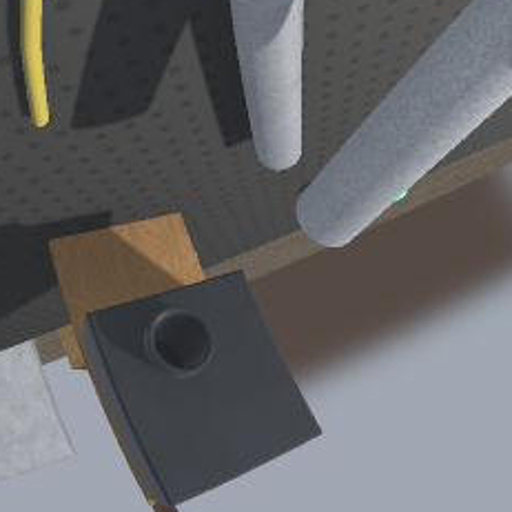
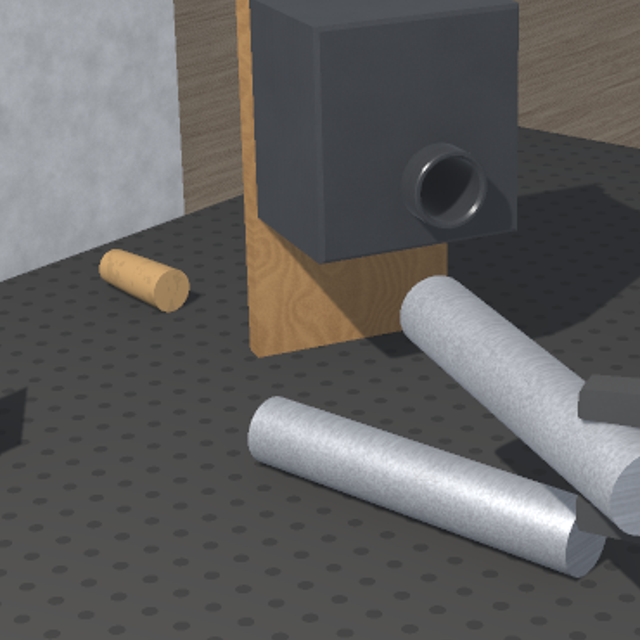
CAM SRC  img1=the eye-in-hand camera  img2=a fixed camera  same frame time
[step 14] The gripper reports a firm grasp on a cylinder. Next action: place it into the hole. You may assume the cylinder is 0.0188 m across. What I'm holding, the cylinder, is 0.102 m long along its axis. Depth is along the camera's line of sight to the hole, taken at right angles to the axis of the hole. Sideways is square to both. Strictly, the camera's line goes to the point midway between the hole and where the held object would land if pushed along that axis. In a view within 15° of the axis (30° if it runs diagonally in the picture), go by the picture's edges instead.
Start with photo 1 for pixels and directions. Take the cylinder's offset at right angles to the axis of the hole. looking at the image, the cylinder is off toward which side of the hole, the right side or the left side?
the right side
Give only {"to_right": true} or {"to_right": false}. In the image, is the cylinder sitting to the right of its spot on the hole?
{"to_right": true}
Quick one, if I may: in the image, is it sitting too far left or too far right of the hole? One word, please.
right
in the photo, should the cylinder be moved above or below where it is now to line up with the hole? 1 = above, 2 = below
2
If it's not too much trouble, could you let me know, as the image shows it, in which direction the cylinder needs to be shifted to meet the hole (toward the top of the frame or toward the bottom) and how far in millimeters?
Toward the bottom of the frame, 29.6 mm
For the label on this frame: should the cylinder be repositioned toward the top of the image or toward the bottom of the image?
Bottom
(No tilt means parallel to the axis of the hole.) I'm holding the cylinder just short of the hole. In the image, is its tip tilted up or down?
Down
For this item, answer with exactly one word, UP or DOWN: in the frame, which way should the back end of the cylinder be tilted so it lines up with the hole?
DOWN
